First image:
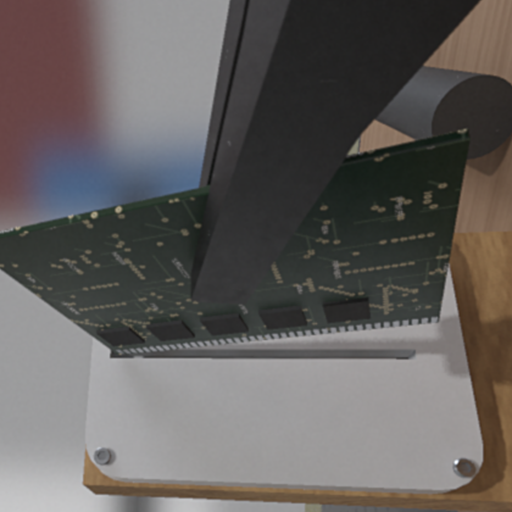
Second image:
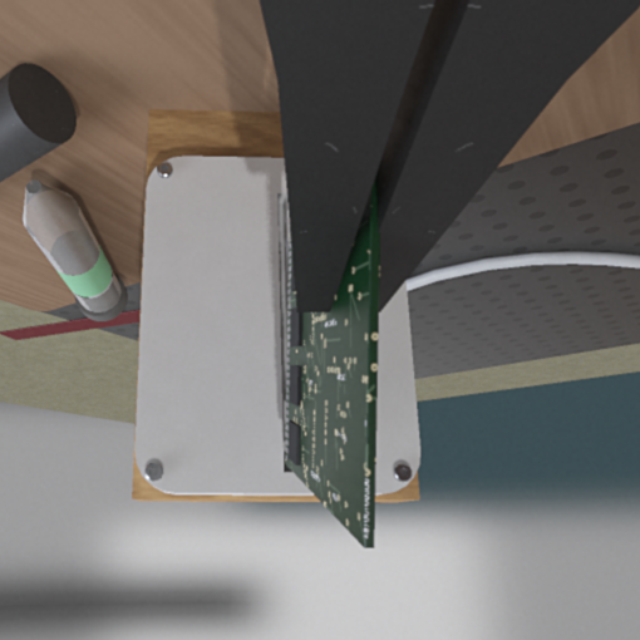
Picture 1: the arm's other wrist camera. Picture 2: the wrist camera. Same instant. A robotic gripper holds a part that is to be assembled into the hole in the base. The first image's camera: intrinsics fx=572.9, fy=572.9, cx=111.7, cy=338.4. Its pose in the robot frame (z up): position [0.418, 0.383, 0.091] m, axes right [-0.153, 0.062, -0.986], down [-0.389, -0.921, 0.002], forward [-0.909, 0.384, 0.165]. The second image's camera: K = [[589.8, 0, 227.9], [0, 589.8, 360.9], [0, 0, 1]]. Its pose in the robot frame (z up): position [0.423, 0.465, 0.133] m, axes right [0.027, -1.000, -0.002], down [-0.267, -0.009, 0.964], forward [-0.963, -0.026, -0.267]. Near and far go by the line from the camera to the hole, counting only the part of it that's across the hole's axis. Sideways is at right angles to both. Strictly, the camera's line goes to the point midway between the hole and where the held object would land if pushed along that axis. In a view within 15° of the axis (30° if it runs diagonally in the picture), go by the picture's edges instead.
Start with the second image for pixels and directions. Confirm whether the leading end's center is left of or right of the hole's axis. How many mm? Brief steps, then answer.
Leading end at [290, 309], hole at [285, 323]
Gap along the axis ≈ 11.6 mm
Pushed straight in, it lands at [285, 323]
Its miss has a component of 0.2 px left
Scale that way ≈ 3.49 px/mm
Offset = 0.2 / 3.49 = 0.1 mm
So: left, 0.1 mm
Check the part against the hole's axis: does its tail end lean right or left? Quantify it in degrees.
right, 8°
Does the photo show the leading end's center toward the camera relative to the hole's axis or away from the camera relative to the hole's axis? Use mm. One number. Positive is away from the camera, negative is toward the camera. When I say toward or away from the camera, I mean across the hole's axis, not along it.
+0.1
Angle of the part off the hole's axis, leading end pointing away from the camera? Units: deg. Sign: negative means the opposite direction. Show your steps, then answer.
Leading end at [290, 309]
50 mm back along its center line: [339, 288]
If it were straight, that would be at [325, 214]
The difference has a component of 59.0 px toward the camera
At about 4.88 px/mm, that's 59.0 / 4.88 = 12.1 mm
Its tail end leans asin(12.1 / 50) = 14° that way, so its leading end points away from the camera
So: +14
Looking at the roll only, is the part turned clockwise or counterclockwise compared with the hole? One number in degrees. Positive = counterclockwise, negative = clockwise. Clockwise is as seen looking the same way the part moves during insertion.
0
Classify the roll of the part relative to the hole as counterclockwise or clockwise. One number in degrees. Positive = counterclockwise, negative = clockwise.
0
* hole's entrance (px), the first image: [256, 354]
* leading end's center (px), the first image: [260, 338]
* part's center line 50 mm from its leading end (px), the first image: [206, 252]
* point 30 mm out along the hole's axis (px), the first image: [266, 307]
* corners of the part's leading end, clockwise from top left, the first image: [123, 349], [428, 317], [429, 323], [123, 354]
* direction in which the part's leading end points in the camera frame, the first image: [0.42, 0.33, 0.85]
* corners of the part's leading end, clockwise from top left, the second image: [290, 161], [296, 161], [290, 456], [285, 456]
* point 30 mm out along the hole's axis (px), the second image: [300, 282]
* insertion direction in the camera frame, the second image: [-0.03, 0.27, 0.96]
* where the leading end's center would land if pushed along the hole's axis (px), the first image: [256, 353]
